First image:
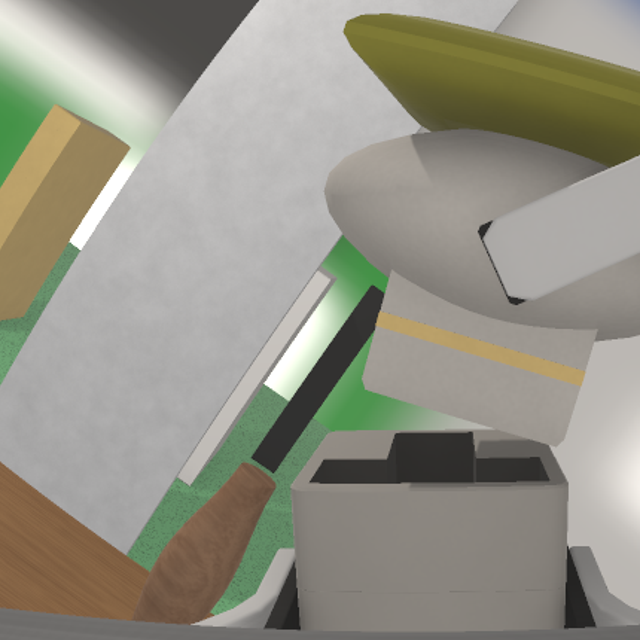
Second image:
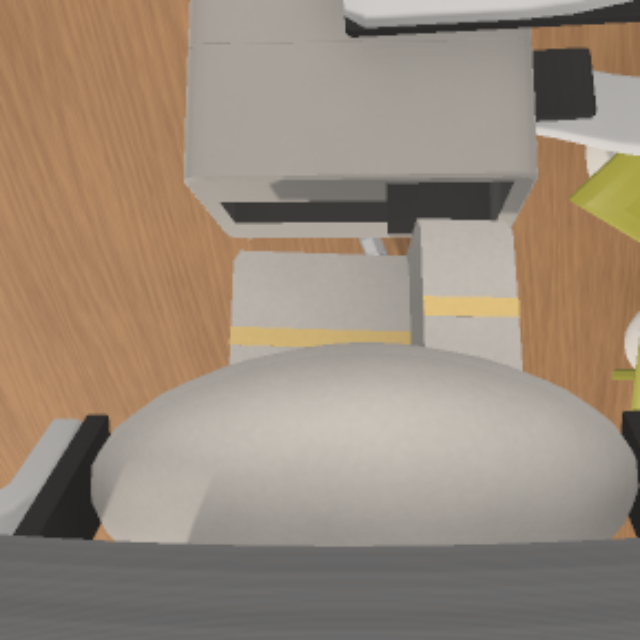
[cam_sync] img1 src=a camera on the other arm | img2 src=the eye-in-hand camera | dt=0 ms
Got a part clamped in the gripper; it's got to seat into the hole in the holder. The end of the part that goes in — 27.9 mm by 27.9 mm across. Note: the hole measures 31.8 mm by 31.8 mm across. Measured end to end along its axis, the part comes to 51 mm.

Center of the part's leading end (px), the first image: (469, 403)
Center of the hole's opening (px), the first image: (431, 454)
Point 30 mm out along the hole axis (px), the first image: (428, 252)
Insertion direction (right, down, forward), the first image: [0.01, 0.99, 0.11]
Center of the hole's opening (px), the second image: (364, 212)
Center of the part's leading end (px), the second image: (361, 271)
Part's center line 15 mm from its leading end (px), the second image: (363, 402)
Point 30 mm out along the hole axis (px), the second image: (365, 474)
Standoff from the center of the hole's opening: 8 mm
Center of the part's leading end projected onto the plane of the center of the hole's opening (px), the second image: (361, 202)
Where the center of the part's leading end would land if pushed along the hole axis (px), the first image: (470, 453)
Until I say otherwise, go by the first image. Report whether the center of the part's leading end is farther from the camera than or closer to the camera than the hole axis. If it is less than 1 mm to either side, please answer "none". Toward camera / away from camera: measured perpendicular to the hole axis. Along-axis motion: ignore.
none
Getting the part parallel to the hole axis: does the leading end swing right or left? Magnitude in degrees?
16° right
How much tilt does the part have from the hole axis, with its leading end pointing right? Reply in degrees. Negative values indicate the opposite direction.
-16
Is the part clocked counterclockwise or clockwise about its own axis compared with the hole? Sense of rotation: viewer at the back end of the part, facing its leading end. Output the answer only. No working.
Clockwise
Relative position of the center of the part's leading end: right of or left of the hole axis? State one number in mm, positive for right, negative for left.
6
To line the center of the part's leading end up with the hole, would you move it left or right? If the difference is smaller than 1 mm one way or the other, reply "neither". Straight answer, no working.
Left
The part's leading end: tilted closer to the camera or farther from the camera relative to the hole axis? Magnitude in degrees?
1° farther
